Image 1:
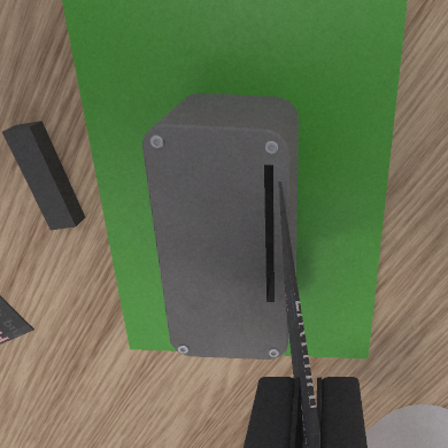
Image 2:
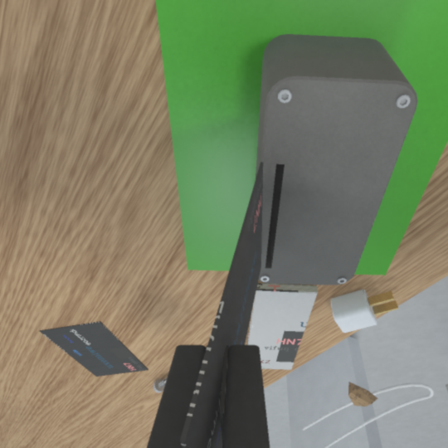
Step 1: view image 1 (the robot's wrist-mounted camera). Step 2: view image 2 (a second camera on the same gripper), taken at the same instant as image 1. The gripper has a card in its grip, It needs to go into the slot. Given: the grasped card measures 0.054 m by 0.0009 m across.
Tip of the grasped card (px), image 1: (283, 251)
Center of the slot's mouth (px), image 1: (269, 238)
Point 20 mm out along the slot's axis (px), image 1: (260, 274)
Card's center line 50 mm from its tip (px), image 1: (298, 368)
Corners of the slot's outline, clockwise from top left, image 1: (264, 164), (273, 164), (274, 302), (266, 301)
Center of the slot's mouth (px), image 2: (273, 223)
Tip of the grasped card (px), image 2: (261, 220)
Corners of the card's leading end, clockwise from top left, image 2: (260, 165), (263, 165), (261, 264), (259, 264)
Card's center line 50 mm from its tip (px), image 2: (233, 336)
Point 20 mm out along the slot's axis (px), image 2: (275, 261)
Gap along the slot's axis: 2.5 mm
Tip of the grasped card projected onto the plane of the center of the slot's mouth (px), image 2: (260, 216)
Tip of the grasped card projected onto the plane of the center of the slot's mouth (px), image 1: (284, 247)
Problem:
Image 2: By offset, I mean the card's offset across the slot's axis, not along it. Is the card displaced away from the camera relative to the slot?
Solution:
No
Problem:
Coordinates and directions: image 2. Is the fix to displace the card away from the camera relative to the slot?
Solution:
Yes
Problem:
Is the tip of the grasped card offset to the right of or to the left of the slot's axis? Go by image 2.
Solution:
Left
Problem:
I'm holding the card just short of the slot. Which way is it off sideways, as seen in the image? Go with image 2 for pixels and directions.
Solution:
Left.
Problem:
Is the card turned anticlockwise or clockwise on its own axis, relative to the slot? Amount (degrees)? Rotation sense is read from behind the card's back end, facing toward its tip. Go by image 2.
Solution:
Anticlockwise, 3°
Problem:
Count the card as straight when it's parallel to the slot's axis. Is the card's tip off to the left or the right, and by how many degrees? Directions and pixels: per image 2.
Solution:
The right, 10°
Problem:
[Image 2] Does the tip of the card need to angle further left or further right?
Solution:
Further left
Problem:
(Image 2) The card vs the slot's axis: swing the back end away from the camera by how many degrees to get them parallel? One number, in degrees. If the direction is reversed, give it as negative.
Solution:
1
